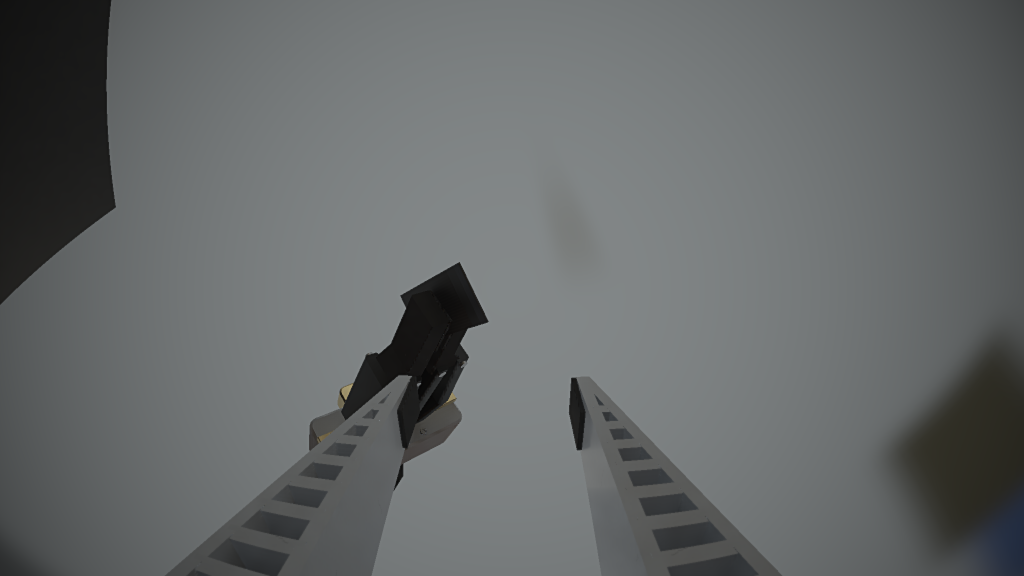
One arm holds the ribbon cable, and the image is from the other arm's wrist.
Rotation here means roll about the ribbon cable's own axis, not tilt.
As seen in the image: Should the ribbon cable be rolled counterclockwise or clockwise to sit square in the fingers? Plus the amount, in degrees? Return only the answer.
clockwise, 8.3°

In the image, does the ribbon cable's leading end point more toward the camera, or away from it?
toward
